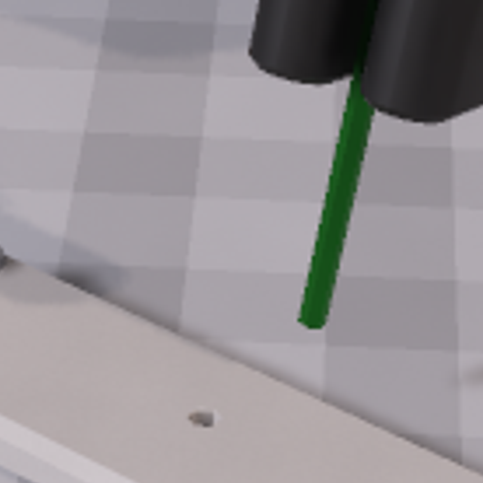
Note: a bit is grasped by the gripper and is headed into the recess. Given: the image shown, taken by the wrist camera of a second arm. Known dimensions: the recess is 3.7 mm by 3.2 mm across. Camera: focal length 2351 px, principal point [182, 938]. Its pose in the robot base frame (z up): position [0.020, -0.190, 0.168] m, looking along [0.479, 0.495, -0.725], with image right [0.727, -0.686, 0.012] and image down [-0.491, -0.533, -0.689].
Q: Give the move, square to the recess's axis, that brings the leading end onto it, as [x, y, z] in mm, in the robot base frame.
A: [-15.3, 2.6, 0.0]

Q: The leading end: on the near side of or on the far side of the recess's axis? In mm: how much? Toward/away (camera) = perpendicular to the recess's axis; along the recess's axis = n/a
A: far side, 9.2 mm

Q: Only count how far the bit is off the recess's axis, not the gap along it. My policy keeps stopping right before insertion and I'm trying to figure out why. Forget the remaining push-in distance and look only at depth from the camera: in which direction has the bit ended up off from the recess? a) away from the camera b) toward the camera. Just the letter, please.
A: a

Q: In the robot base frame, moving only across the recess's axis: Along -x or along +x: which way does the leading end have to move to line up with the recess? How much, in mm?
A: -x, 15.3 mm

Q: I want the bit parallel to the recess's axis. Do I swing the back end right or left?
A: left

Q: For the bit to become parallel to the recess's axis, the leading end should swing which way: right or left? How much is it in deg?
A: right, 9 degrees

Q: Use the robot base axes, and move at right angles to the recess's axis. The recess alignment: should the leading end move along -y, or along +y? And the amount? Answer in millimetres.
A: +y, 2.6 mm

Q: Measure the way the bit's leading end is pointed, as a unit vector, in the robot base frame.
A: [-0.26, -0.03, -0.97]

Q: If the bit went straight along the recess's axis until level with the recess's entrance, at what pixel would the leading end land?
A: [308, 378]

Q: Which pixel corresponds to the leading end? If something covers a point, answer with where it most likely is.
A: [311, 324]

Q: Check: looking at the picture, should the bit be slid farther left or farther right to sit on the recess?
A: Farther left

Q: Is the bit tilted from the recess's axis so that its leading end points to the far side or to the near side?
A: near side

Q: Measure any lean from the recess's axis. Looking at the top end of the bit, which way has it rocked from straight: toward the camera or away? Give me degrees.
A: Away from the camera, 12°

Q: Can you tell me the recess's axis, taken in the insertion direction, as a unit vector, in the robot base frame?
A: [0.00, 0.00, -1.00]

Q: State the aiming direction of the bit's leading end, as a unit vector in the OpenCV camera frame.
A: [-0.18, 0.81, 0.56]

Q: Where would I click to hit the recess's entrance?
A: [204, 417]

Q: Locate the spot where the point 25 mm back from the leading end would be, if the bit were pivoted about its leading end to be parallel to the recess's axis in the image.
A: [322, 130]

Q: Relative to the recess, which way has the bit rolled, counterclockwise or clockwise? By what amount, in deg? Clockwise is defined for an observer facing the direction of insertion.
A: Can't tell exactly from this view: somewhere between 25 degrees clockwise and 25 degrees counterclockwise. A closer look or another angle would help.
